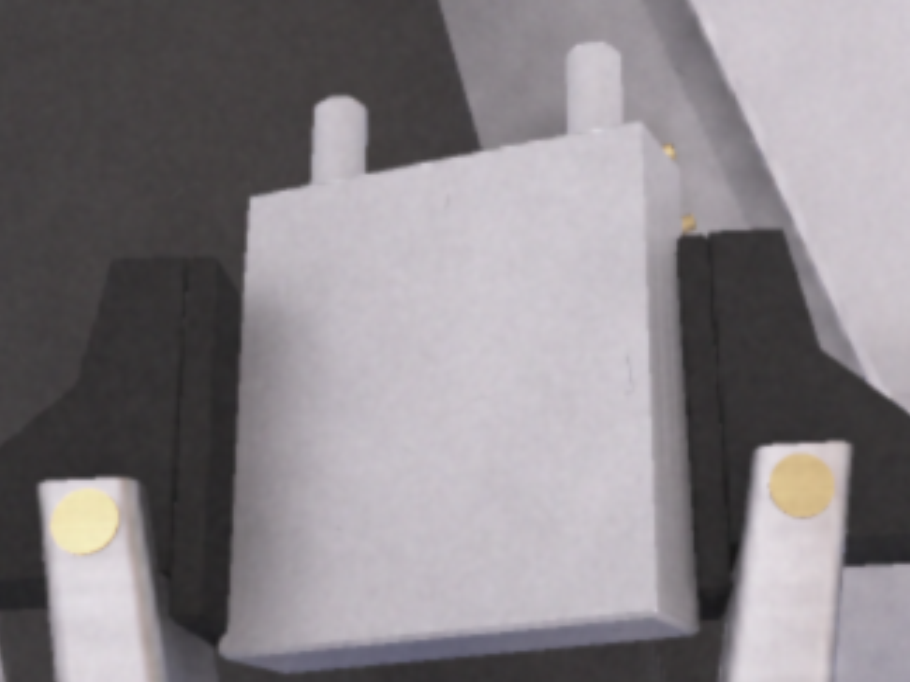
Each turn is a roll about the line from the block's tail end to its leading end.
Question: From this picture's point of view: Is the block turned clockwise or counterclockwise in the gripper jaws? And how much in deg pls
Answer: Counterclockwise, 20°
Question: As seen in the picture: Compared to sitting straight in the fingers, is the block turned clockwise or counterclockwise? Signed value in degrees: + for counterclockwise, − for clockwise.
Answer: 20
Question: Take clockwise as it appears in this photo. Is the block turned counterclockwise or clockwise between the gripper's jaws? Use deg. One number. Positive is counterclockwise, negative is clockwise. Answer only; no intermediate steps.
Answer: 20
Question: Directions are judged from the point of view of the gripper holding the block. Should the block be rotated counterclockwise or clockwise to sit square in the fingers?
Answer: Clockwise
